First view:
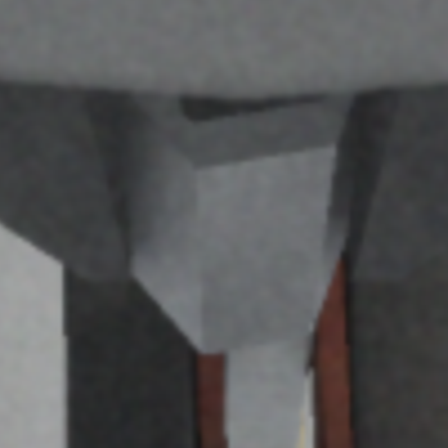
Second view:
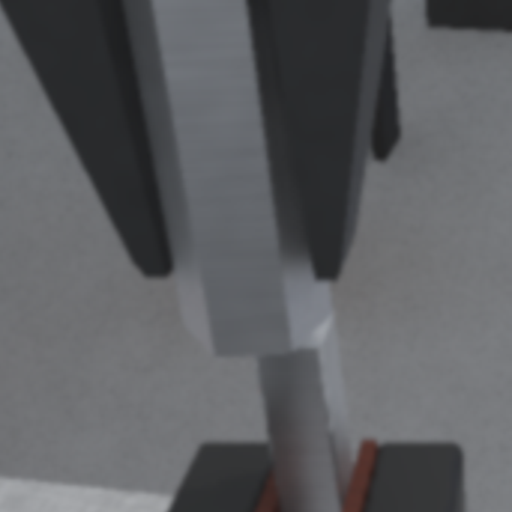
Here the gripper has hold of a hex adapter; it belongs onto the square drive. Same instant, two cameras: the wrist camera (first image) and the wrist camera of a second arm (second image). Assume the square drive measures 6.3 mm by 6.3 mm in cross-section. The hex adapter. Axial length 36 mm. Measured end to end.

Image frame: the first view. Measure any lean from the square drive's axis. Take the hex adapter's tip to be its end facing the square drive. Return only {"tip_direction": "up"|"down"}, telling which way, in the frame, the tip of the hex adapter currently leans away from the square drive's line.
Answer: {"tip_direction": "down"}
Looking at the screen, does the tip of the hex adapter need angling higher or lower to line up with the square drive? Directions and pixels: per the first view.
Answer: Higher
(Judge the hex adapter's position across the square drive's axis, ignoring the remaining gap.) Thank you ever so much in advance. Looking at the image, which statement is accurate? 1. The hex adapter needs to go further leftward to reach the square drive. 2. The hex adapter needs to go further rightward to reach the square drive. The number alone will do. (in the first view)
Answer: 2
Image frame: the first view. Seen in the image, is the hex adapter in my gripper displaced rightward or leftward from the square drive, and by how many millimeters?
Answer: Leftward, 2 mm
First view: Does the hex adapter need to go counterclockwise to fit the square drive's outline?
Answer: No
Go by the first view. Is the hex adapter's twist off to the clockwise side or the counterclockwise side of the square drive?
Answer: counterclockwise
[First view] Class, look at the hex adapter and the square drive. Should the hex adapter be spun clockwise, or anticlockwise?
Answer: clockwise
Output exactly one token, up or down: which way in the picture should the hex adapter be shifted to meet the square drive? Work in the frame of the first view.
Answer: up
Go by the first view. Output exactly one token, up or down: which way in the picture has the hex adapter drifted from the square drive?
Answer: down
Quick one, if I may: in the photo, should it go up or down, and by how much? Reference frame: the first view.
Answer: Up, 3 mm
